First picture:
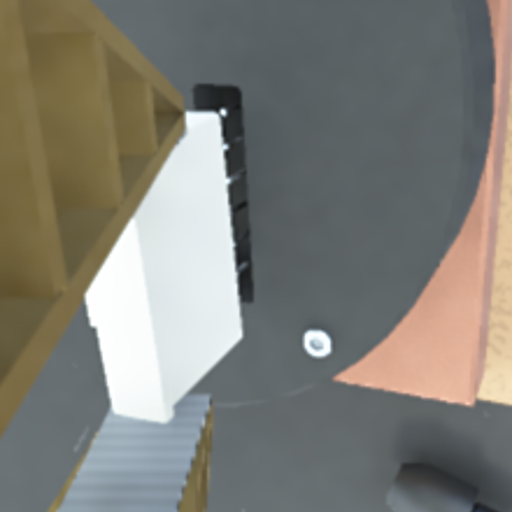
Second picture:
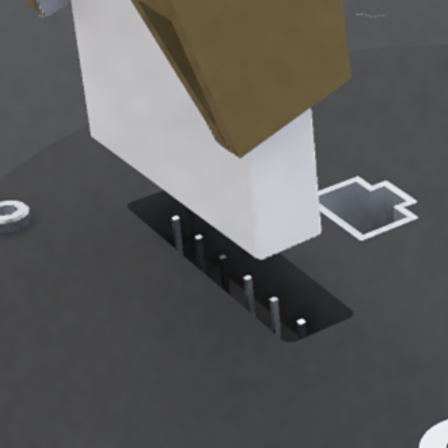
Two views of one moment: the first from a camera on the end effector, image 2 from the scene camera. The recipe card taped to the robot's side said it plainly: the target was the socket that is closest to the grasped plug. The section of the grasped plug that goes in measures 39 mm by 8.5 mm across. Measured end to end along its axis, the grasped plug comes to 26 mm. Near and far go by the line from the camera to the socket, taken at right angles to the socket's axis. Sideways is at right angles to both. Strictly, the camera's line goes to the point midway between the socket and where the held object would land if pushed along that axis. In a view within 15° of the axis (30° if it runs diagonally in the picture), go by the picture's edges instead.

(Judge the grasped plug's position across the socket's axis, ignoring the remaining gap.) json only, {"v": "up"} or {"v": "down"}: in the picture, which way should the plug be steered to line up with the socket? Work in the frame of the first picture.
{"v": "up"}
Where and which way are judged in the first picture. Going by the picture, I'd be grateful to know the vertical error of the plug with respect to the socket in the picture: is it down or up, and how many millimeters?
Down, 3 mm
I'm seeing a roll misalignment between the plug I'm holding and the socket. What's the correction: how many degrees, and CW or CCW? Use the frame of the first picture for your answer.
2° CW
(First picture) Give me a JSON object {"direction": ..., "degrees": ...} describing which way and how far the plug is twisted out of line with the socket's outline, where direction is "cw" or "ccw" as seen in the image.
{"direction": "ccw", "degrees": 2}
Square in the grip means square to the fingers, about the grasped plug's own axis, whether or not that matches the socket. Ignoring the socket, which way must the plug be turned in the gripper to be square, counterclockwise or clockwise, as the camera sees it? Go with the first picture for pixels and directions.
It must be turned clockwise in the gripper.
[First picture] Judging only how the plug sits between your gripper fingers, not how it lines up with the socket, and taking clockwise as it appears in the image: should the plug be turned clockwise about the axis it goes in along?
Yes
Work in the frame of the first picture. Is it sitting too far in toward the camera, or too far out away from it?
Too far in toward the camera
